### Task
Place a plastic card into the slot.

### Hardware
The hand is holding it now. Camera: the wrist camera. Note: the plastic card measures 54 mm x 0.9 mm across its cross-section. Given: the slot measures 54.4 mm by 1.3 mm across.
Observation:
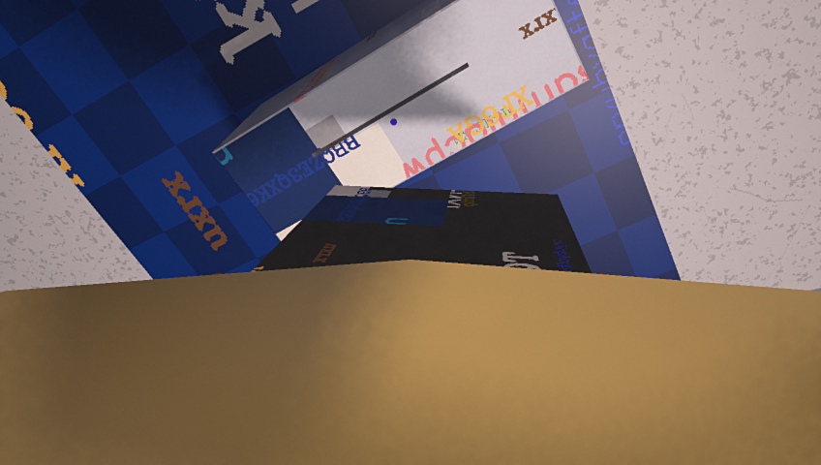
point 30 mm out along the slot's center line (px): (380, 143)
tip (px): (444, 191)
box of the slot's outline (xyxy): [314, 64, 466, 156]
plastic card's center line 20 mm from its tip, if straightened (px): (446, 227)
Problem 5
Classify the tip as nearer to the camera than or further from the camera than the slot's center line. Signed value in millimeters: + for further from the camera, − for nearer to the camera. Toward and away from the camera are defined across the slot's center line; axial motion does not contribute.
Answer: 7.9
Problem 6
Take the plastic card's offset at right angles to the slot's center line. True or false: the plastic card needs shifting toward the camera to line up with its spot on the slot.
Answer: True
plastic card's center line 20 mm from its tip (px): (437, 215)
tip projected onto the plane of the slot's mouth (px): (441, 141)
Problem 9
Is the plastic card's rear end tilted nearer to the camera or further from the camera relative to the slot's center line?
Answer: nearer
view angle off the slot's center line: 15 deg
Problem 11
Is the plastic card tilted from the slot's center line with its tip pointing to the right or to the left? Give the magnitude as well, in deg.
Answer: 6 deg right
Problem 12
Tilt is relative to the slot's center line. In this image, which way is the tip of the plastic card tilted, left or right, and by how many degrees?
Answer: Right, 6 degrees
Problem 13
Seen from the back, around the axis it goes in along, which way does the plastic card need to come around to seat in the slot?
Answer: Counterclockwise
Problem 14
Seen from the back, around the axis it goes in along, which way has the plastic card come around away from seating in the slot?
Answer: Clockwise
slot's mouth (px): (387, 112)
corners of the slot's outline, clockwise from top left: (314, 152), (464, 64), (466, 68), (316, 156)
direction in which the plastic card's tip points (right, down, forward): [0.12, -0.33, 0.94]
